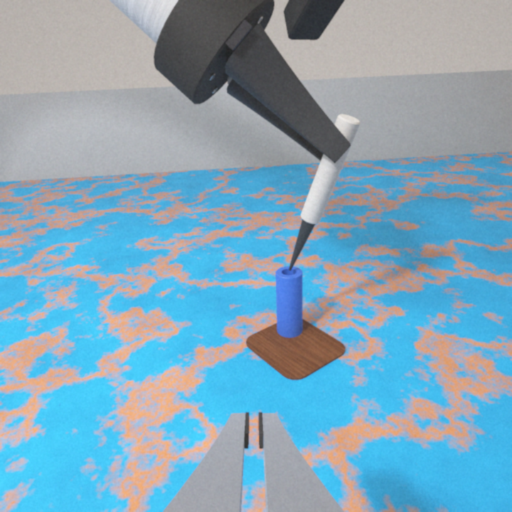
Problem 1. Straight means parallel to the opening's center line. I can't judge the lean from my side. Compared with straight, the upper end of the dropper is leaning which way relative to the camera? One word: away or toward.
toward
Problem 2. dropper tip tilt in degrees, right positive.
-18
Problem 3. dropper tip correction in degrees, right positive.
18
